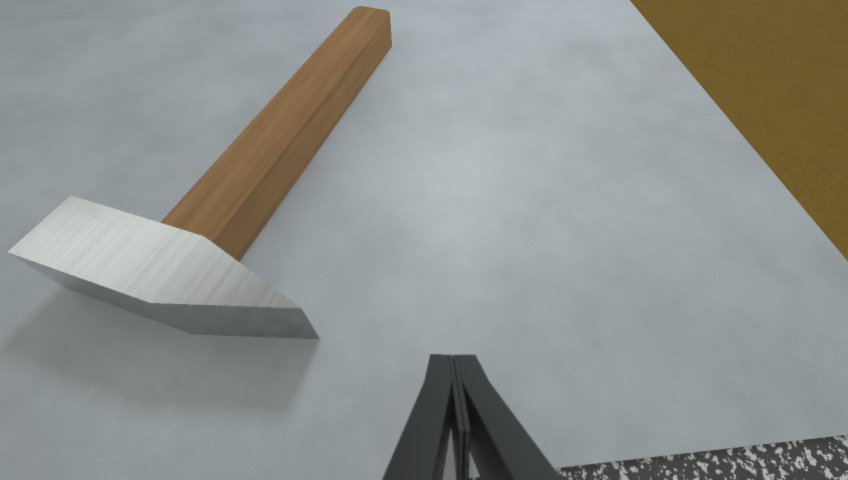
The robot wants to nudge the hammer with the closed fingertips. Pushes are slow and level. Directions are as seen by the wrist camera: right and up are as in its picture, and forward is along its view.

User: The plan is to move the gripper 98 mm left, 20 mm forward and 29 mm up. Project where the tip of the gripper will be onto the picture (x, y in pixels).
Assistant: (204, 284)

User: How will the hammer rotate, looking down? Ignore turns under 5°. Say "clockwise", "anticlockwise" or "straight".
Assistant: clockwise

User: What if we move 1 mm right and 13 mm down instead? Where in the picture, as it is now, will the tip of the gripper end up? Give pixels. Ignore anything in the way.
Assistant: (454, 413)

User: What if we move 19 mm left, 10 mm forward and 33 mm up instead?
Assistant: (400, 277)

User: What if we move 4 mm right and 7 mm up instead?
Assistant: (465, 354)

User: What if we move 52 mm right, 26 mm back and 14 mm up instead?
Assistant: (645, 358)
